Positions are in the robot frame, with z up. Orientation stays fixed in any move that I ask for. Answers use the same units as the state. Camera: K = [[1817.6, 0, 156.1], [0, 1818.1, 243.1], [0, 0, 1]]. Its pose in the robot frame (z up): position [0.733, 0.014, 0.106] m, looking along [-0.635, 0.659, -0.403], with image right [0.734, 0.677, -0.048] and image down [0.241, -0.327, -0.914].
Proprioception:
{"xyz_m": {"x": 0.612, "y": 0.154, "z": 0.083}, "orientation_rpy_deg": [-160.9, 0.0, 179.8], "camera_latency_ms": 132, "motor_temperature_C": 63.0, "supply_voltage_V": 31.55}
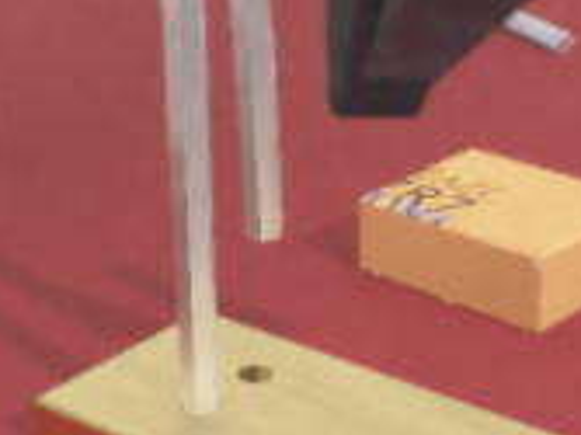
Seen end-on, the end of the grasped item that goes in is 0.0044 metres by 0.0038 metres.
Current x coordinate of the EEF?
0.612 m
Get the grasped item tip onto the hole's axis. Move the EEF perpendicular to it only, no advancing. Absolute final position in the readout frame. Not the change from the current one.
{"x": 0.610, "y": 0.154, "z": 0.083}
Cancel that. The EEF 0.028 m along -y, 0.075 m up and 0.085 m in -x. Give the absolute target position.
{"x": 0.527, "y": 0.126, "z": 0.158}
